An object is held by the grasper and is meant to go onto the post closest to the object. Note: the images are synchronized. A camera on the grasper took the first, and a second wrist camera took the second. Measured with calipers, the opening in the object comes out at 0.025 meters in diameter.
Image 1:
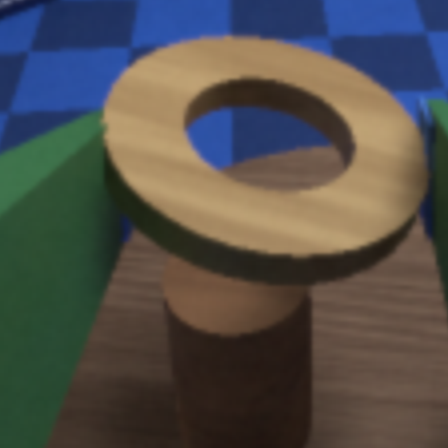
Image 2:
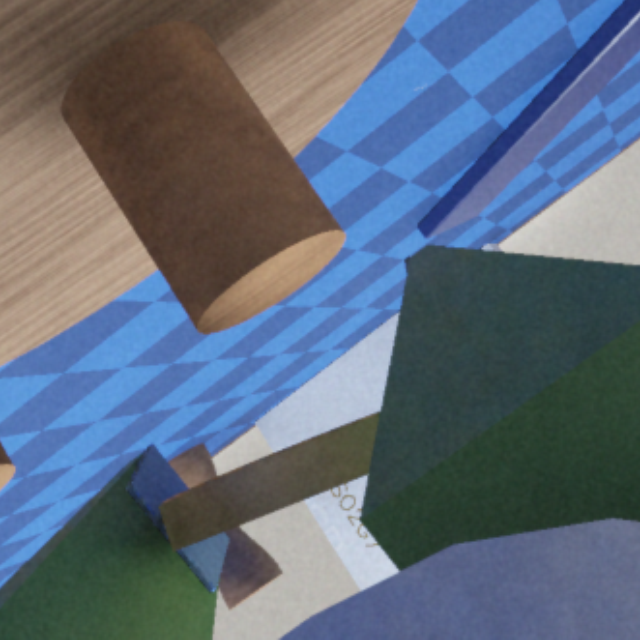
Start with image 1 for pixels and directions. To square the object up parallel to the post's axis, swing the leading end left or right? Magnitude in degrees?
right, 13 degrees
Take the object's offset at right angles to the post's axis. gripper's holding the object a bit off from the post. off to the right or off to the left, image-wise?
to the right
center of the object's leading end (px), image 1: [262, 161]
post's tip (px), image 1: [236, 274]
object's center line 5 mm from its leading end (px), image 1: [269, 134]
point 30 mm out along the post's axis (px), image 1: [226, 120]
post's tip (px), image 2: [273, 283]
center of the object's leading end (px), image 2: [337, 436]
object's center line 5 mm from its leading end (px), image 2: [351, 474]
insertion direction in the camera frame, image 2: [-0.56, -0.79, 0.25]
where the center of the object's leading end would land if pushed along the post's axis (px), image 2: [251, 304]
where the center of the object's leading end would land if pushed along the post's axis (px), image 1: [267, 262]
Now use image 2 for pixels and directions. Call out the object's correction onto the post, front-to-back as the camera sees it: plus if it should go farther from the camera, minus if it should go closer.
-3.5 mm
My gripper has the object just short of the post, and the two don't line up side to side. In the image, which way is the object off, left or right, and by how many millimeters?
Left, 3.9 mm
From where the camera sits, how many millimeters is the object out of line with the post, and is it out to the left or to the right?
3.9 mm, to the left
